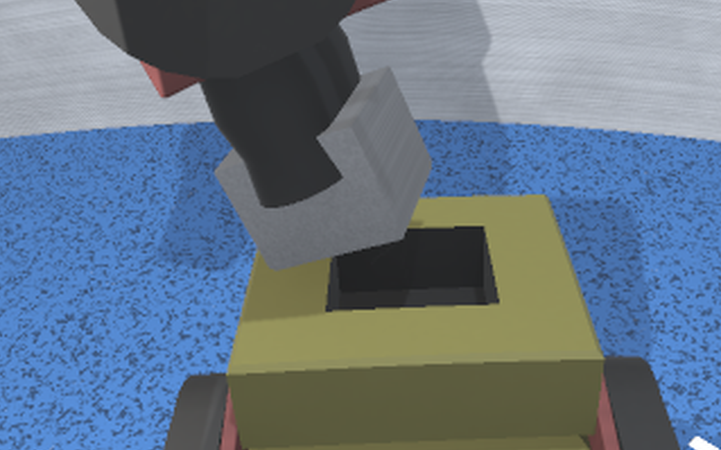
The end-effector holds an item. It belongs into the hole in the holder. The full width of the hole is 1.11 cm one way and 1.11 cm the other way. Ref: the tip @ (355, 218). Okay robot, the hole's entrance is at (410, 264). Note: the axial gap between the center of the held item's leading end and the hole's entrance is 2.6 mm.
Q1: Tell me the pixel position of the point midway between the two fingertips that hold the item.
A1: (298, 12)

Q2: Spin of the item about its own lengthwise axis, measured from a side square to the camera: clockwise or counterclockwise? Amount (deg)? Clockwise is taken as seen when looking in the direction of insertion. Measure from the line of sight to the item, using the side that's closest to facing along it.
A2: clockwise, 27°

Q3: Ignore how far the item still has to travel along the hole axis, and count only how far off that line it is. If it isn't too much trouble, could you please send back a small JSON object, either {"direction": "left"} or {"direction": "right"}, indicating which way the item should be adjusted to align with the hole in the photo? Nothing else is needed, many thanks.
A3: {"direction": "right"}

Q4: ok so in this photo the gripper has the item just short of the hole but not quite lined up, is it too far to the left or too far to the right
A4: too far to the left

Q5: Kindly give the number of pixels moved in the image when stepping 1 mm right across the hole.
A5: 14.7

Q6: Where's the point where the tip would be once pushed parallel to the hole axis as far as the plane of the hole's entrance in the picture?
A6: (358, 251)

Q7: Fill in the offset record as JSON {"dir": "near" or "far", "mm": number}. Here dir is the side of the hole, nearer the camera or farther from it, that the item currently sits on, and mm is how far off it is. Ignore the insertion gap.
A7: {"dir": "far", "mm": 2.4}

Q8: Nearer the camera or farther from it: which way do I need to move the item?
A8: Nearer the camera.

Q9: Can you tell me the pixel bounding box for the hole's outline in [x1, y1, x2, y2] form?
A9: [325, 225, 500, 311]

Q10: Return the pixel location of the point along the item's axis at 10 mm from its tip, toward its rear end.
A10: (292, 93)

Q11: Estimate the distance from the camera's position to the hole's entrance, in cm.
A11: 6.1 cm

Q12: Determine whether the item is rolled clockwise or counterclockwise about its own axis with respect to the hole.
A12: clockwise

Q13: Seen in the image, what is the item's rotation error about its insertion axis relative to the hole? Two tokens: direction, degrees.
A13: clockwise 14

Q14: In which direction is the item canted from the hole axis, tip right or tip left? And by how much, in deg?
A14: right, 20°
